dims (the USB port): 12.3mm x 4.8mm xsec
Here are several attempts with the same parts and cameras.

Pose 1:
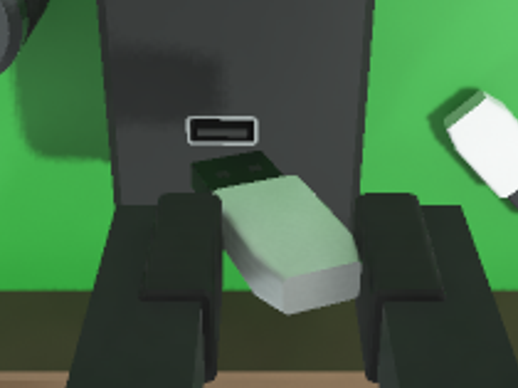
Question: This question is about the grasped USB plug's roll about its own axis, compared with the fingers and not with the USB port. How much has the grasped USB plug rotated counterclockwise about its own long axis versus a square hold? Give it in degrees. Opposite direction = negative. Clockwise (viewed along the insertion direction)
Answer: 0
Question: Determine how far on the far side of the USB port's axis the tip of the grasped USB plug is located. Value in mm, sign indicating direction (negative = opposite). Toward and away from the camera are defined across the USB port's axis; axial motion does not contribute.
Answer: -7.8
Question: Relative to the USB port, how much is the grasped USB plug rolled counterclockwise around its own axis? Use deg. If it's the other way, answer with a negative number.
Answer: 1
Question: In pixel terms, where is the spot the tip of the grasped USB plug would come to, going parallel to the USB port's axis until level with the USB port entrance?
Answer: (232, 93)
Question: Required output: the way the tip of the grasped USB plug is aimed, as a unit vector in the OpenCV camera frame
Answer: [-0.38, -0.52, 0.77]

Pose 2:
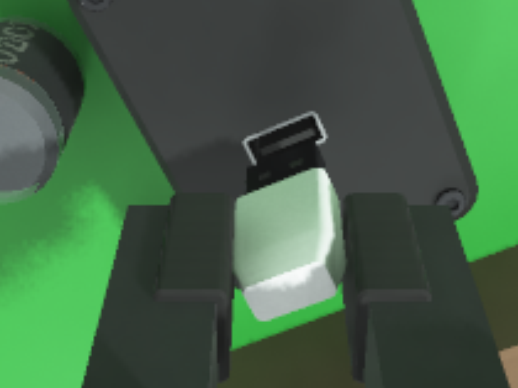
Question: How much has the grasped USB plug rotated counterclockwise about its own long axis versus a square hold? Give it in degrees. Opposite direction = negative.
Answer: 24
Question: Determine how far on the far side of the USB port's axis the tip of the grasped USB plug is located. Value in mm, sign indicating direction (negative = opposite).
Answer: -0.1
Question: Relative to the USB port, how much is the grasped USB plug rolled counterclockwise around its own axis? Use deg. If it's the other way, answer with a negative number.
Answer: 0
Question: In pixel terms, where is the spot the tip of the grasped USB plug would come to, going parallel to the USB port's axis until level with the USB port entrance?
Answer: (284, 139)
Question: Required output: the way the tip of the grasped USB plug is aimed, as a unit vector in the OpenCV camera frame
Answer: [0.00, -0.55, 0.83]

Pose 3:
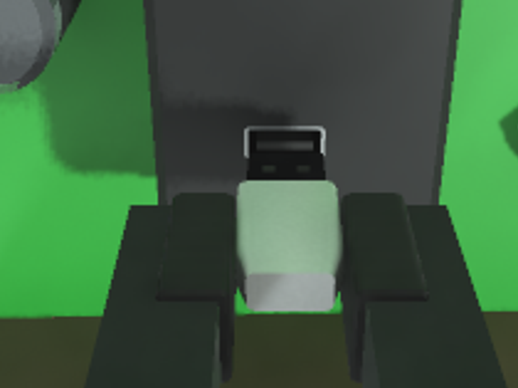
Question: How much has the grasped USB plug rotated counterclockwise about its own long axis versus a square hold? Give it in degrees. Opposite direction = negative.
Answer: 0
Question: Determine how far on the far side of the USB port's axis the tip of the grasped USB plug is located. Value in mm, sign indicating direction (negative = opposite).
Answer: 0.0
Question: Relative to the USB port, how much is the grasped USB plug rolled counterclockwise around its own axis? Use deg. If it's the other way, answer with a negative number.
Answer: 0
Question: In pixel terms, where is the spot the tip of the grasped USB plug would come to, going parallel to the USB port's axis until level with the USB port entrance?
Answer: (284, 143)
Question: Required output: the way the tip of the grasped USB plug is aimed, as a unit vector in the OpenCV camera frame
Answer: [0.00, -0.55, 0.83]
